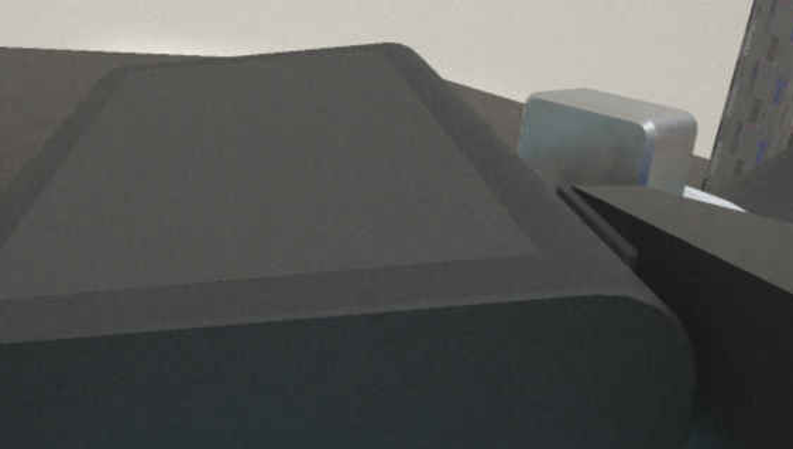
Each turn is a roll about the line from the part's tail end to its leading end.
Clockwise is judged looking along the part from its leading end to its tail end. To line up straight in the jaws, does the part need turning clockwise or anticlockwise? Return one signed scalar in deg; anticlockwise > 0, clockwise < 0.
+5
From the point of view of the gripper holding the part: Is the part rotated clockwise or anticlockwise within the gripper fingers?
anticlockwise
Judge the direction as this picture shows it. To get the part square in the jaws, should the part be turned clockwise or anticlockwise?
clockwise
